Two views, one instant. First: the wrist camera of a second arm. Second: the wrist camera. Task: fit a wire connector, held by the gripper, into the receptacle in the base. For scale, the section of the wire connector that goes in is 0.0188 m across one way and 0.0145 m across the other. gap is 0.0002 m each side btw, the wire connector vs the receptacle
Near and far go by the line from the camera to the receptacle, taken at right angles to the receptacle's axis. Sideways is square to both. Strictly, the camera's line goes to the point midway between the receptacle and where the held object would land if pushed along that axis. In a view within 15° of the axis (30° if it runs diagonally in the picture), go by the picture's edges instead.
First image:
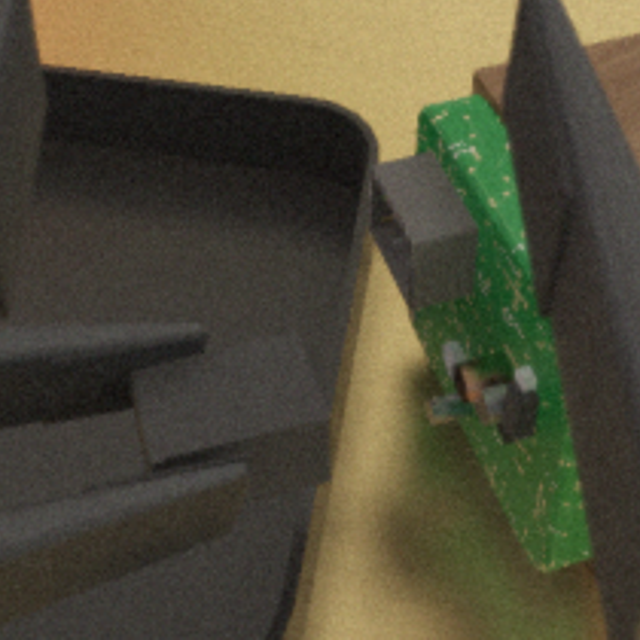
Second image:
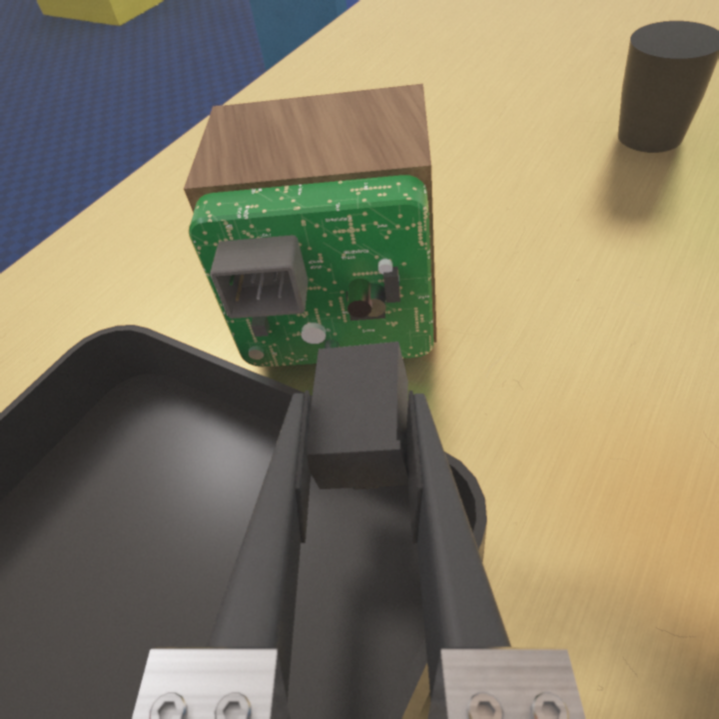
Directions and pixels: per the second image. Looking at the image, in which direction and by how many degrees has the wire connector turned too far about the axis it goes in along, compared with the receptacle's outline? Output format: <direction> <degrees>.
counterclockwise 5
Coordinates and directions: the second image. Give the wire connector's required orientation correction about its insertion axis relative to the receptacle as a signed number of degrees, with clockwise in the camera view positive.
5°
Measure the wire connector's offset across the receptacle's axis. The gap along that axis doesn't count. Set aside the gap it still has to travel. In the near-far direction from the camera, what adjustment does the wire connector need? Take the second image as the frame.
Move it farther from the camera.
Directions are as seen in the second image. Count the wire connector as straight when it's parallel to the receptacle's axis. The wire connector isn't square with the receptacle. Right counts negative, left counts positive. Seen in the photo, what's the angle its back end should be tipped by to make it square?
-2°
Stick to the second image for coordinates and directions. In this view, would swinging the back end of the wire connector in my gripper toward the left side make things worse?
Yes
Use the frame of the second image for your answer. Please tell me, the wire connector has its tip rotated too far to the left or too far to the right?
Too far to the right.
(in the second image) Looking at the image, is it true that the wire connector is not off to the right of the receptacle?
No
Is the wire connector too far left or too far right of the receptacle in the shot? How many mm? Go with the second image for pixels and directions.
Right, 28 mm
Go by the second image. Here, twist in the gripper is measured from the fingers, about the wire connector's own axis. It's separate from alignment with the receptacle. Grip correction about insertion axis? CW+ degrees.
+12°
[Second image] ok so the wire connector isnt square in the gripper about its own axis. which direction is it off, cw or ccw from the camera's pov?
ccw
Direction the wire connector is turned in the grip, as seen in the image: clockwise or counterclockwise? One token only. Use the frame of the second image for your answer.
counterclockwise
